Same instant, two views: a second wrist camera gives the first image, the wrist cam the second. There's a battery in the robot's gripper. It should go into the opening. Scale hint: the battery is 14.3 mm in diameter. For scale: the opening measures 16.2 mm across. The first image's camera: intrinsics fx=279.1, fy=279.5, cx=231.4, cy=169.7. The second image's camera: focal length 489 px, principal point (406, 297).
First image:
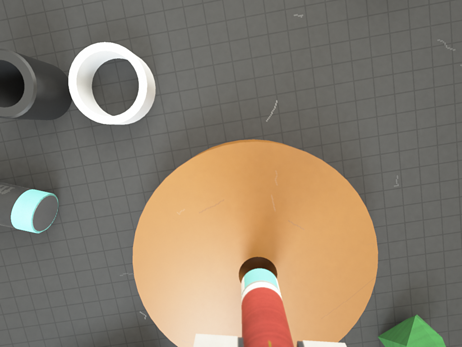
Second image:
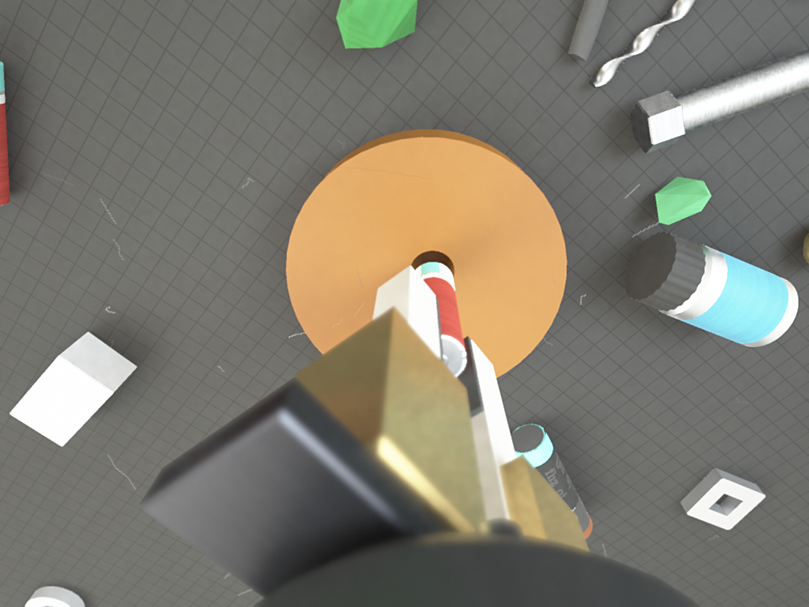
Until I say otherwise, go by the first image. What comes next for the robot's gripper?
It's lined up and straight, so guide it straight in.
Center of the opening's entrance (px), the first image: (257, 274)
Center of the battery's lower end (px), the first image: (259, 285)
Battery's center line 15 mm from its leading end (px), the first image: (262, 310)
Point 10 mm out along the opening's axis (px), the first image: (259, 288)
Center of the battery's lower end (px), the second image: (432, 281)
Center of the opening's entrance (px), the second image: (432, 271)
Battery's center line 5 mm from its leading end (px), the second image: (432, 287)
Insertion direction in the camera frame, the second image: [0.02, -0.43, 0.90]
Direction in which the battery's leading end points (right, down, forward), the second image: [0.02, -0.43, 0.90]
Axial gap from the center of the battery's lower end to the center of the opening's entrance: 8.0 mm
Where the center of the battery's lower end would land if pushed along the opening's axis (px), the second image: (431, 272)
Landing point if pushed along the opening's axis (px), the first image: (258, 274)
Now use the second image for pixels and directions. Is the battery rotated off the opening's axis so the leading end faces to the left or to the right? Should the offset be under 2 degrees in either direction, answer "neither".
neither
